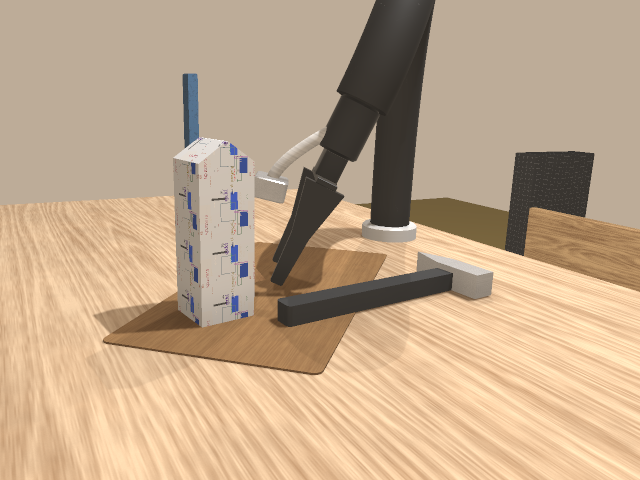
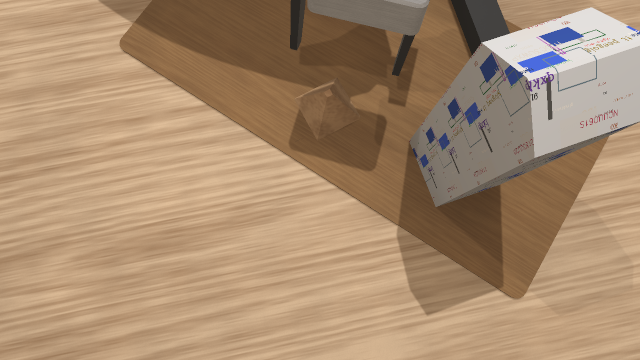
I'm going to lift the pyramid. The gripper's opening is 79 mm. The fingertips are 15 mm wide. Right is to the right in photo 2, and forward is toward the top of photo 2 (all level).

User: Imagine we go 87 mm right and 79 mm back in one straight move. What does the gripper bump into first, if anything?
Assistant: The carton
